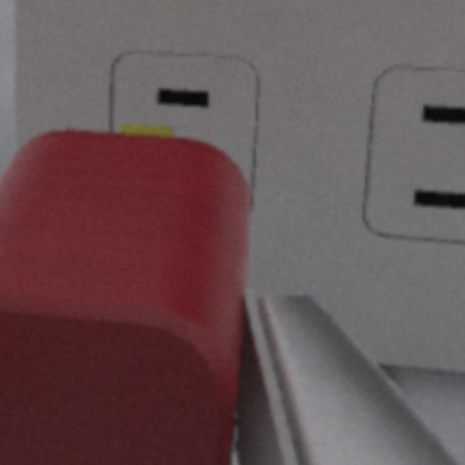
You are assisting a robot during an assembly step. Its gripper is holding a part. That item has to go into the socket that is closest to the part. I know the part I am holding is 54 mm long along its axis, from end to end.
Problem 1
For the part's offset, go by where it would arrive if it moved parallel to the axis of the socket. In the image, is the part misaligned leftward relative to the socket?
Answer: Yes

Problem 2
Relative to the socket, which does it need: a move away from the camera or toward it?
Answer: away
